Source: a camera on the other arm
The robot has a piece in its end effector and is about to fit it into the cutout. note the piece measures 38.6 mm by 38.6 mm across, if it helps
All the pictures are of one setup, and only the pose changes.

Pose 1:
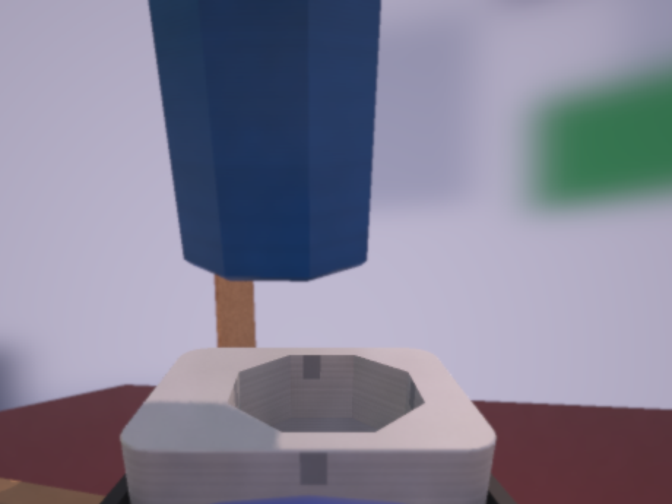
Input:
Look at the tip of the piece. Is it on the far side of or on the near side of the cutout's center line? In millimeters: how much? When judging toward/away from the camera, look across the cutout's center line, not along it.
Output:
Far side, 9.0 mm
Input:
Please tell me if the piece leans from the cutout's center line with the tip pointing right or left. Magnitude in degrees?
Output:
Right, 1°
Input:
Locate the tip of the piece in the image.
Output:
(279, 255)
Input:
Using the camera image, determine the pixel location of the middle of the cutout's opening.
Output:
(324, 386)

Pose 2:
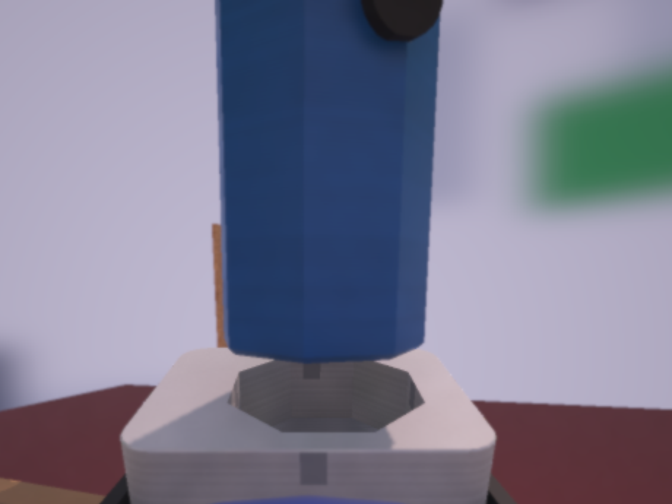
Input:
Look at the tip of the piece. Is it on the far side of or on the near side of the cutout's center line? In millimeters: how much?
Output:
Near side, 6.0 mm
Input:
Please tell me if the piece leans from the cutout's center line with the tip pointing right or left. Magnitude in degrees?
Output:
0°
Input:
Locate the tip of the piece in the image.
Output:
(320, 345)
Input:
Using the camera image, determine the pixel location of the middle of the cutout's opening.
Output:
(324, 386)

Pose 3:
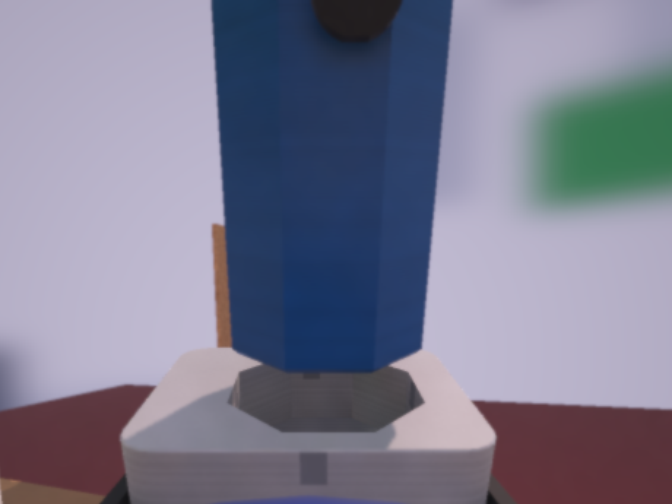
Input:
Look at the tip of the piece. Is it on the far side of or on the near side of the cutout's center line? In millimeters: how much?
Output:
0.0 mm
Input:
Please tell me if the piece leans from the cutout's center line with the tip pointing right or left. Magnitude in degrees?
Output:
0°
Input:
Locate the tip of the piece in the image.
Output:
(325, 342)
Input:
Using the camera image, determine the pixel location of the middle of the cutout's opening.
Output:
(324, 386)

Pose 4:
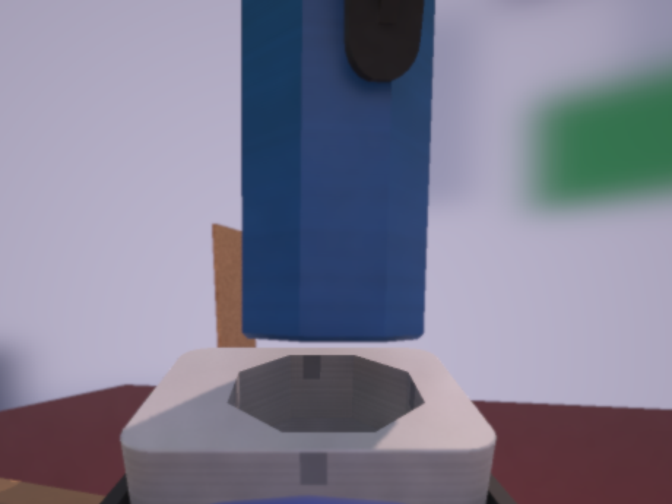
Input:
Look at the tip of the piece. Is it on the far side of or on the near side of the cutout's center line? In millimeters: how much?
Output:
Far side, 3.6 mm
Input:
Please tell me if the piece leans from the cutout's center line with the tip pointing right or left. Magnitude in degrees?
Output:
0°
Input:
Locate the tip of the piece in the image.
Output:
(329, 337)
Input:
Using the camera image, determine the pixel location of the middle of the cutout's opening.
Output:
(324, 386)

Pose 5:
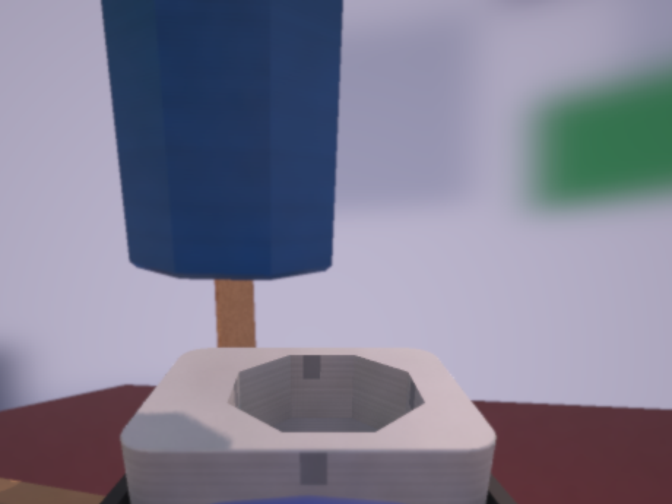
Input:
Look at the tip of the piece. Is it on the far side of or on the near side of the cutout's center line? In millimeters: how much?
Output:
Far side, 1.5 mm
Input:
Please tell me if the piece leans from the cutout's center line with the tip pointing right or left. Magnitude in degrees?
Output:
Left, 1°
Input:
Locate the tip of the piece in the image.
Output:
(236, 263)
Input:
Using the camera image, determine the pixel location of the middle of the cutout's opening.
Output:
(324, 386)

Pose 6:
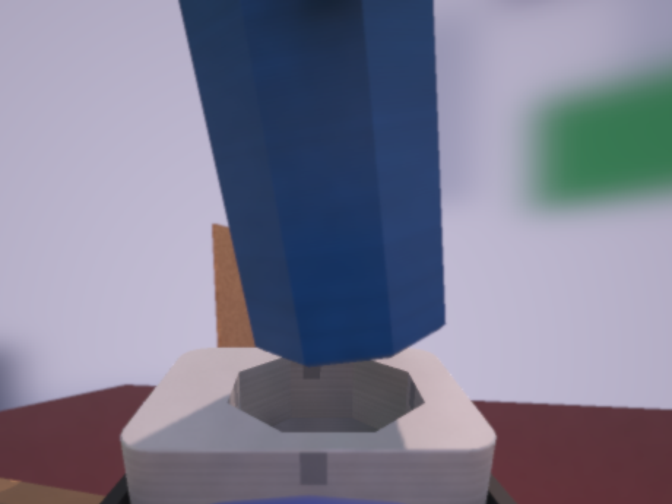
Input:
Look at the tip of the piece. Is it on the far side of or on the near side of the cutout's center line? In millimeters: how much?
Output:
Far side, 0.7 mm
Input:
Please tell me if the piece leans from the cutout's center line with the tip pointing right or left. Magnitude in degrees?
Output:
Right, 9°
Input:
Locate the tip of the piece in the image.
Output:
(348, 327)
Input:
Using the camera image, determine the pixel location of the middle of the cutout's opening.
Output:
(324, 386)
